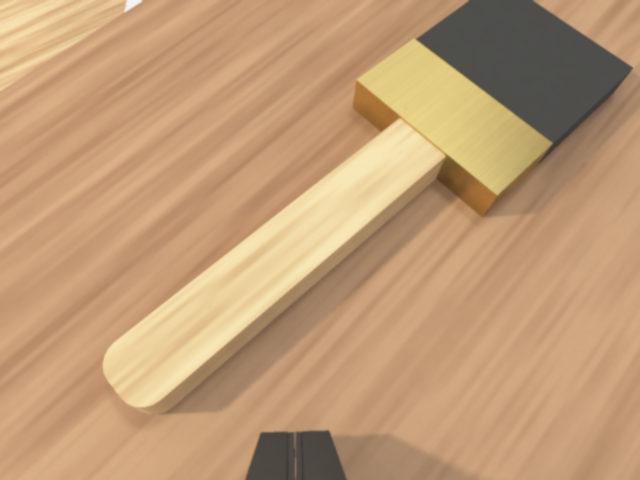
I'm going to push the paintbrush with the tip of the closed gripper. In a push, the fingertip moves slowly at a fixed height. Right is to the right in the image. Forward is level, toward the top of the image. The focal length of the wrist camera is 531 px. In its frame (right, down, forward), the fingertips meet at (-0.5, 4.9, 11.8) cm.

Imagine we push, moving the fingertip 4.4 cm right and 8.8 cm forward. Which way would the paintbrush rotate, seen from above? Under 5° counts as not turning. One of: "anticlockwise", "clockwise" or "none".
none
